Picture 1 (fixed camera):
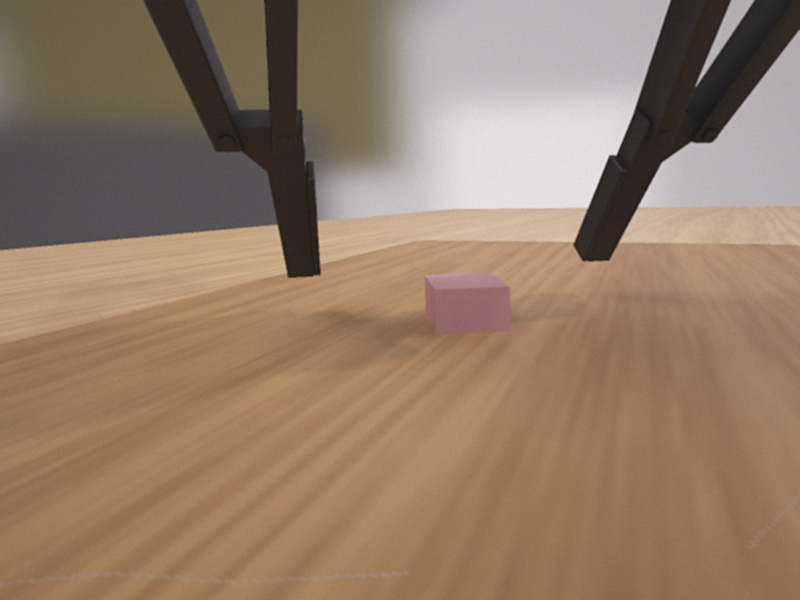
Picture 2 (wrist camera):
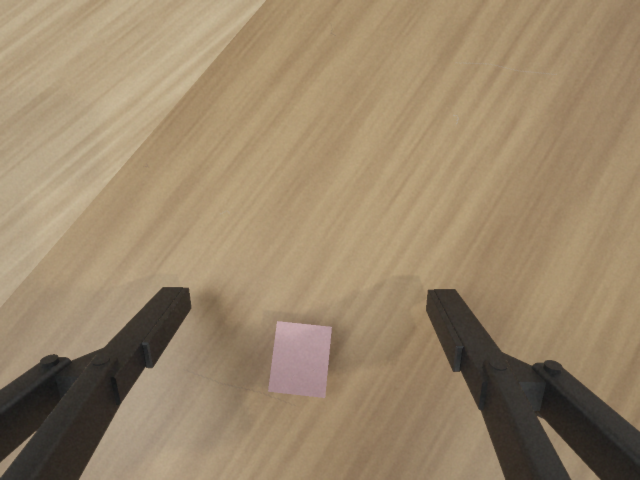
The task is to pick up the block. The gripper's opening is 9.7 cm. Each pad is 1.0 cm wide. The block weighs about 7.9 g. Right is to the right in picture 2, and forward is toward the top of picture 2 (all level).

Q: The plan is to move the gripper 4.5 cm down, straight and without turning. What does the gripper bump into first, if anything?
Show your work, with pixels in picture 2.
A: Path of the gripper's tip: (307, 298) to (312, 309)
Height above the table: 1.8 cm to -2.7 cm
After 1.5 cm, a finger hits the table at (179, 311).
Answer: The table

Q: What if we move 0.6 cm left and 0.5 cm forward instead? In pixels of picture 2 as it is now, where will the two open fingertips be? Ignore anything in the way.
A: (177, 284) and (411, 286)

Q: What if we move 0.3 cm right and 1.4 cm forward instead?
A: (201, 264) and (431, 265)
